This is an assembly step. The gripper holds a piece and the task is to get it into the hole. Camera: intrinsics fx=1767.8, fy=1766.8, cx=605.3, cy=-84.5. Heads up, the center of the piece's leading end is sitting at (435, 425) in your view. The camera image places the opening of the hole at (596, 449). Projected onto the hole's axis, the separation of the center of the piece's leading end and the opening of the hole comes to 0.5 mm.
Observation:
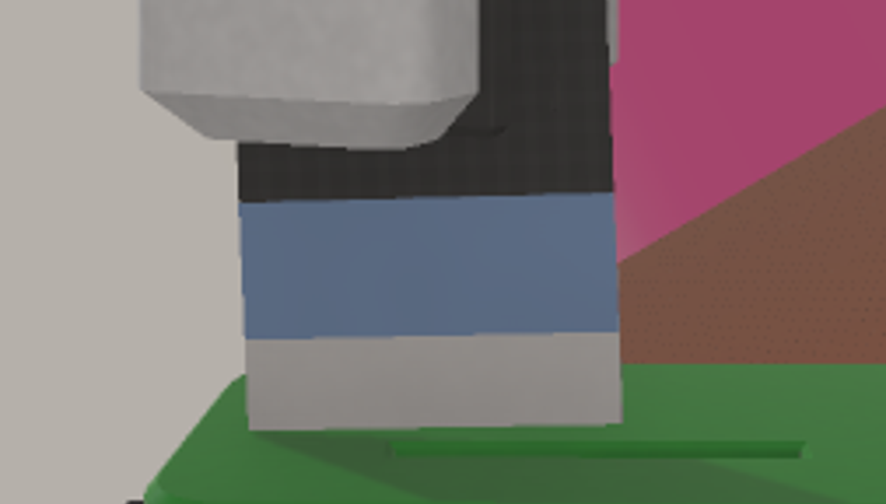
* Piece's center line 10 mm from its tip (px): (425, 197)
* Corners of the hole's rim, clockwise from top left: (393, 442), (800, 443), (805, 455), (388, 454)
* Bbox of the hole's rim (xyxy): [388, 442, 805, 455]
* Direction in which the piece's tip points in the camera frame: [0.04, 1.00, 0.03]
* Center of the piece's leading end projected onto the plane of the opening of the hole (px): (435, 436)
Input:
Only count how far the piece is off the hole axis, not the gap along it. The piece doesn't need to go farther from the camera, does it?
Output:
No, it doesn't.
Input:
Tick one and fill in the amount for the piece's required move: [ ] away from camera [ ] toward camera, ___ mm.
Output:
Toward camera, 2.1 mm
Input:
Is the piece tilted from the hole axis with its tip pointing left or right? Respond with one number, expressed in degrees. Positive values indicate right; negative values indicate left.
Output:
2
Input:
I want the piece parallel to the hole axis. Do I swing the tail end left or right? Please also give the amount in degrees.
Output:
Right, 2°
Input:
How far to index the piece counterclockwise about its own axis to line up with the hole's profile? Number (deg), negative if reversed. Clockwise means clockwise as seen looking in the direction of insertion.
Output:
3
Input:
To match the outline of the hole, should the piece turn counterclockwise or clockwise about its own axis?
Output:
Counterclockwise
